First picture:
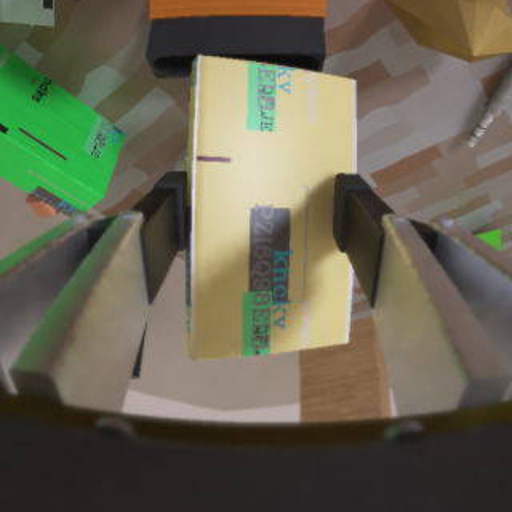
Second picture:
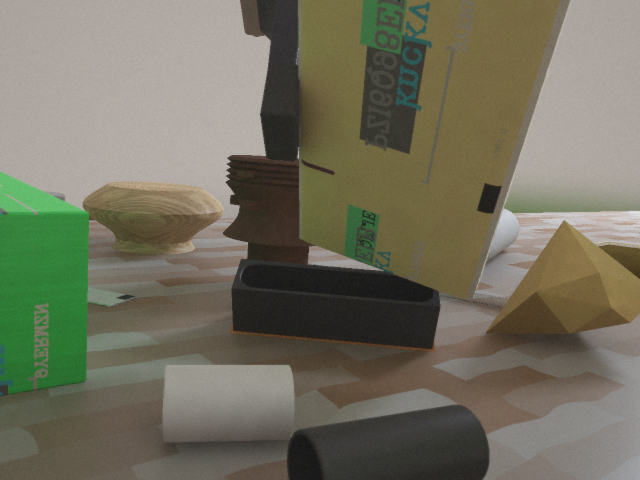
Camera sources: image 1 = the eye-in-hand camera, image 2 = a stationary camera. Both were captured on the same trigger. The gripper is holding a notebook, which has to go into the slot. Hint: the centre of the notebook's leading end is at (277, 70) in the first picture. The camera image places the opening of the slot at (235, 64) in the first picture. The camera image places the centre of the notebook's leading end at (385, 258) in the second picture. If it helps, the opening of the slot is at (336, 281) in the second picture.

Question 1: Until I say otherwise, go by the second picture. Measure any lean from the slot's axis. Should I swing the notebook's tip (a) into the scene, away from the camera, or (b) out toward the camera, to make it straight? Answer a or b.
b
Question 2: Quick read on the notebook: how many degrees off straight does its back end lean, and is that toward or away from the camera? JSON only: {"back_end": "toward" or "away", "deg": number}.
{"back_end": "toward", "deg": 14}
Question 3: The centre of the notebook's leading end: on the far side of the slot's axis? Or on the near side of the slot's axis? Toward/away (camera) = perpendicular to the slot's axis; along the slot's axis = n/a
far side
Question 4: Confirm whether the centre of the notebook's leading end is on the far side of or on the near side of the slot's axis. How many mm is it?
far side, 7.8 mm
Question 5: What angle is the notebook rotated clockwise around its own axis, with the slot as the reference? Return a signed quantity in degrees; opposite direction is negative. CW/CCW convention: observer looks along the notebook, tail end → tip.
20
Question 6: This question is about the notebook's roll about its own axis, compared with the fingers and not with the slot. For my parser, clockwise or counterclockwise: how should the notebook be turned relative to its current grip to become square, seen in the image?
counterclockwise
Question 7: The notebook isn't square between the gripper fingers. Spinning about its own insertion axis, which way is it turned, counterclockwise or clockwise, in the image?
clockwise
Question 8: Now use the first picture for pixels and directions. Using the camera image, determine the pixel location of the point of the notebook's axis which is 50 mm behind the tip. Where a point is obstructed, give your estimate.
(275, 189)
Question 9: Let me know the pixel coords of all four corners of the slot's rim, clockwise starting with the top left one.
(151, 57), (320, 56), (316, 75), (159, 76)
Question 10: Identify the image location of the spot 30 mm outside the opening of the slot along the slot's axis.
(232, 124)
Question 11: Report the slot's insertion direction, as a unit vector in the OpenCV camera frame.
[0.02, -0.98, 0.19]
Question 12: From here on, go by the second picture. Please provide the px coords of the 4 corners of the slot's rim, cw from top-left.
(245, 262), (431, 278), (434, 302), (238, 285)
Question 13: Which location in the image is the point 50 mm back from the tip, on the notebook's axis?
(400, 157)
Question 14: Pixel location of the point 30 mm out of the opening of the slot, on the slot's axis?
(341, 214)
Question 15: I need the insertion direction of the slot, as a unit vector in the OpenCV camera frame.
[-0.04, 0.83, 0.55]
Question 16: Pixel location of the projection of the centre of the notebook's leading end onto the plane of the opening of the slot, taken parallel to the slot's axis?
(383, 274)
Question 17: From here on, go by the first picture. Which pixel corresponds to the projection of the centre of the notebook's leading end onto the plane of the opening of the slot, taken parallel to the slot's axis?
(276, 55)
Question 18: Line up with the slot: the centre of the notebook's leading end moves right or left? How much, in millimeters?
left, 17.8 mm
